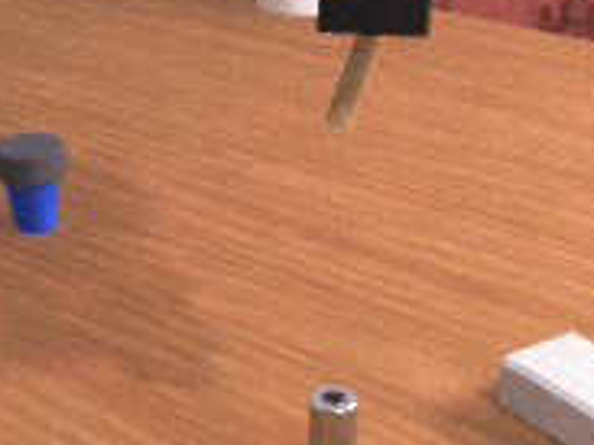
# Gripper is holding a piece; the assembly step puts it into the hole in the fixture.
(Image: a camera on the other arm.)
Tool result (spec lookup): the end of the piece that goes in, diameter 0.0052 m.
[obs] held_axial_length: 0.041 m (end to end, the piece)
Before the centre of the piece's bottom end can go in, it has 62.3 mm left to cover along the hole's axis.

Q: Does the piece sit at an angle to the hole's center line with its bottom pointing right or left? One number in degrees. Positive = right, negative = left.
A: -18.5
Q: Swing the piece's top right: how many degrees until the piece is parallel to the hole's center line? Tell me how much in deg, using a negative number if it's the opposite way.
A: -18.5
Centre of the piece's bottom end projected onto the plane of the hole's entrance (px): [333, 397]
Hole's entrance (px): [333, 397]
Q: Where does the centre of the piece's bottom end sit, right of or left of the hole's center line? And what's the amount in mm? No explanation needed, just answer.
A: Right, 0.1 mm
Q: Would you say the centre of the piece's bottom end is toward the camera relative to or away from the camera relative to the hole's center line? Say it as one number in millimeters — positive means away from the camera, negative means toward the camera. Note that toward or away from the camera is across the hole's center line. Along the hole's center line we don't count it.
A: 0.0
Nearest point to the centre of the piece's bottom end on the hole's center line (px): [337, 124]
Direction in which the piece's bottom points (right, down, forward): [-0.32, 0.81, 0.49]
